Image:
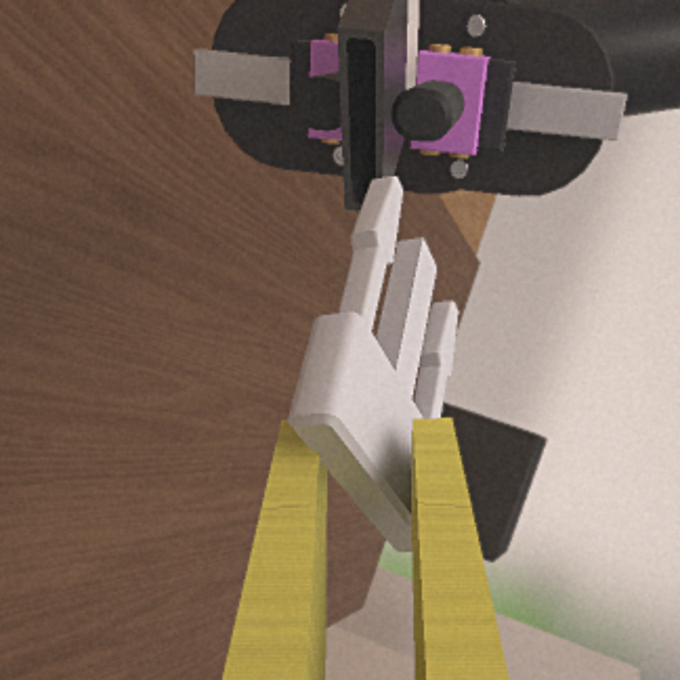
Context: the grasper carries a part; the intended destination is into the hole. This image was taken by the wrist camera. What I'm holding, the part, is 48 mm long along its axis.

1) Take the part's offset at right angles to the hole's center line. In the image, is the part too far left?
No

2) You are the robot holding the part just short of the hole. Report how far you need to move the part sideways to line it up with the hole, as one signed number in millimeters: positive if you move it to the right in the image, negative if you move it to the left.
-16.3 mm

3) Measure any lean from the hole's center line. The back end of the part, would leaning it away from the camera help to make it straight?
No

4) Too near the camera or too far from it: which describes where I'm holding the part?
Too near the camera.

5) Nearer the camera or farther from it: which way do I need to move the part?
Farther from it.

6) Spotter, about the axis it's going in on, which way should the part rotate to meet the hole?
Clockwise

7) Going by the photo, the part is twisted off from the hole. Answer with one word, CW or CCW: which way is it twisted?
CCW

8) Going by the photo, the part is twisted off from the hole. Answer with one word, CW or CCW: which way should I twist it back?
CW

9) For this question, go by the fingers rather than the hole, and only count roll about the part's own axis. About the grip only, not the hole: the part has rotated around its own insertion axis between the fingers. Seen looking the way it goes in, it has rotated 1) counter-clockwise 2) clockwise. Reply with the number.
1

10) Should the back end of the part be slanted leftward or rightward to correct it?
It should be slanted leftward.

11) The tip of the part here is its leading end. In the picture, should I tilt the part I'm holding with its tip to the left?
No
